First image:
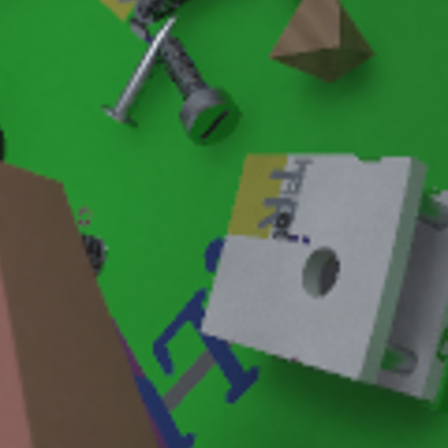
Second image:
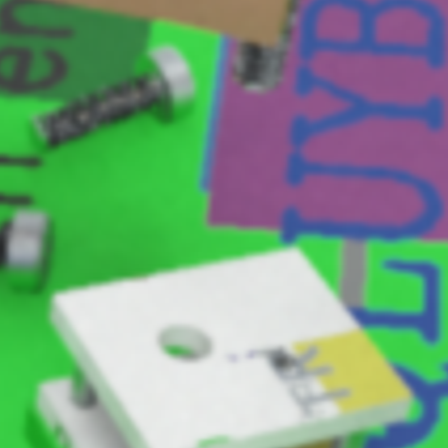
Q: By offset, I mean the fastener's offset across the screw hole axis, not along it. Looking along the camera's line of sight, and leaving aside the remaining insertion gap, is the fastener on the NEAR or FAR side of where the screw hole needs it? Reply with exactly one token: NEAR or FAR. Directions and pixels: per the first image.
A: FAR
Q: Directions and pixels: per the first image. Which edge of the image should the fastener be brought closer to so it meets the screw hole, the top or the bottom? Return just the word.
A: top
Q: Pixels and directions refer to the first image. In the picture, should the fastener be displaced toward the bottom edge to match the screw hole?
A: No
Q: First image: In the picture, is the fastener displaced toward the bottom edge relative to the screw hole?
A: Yes
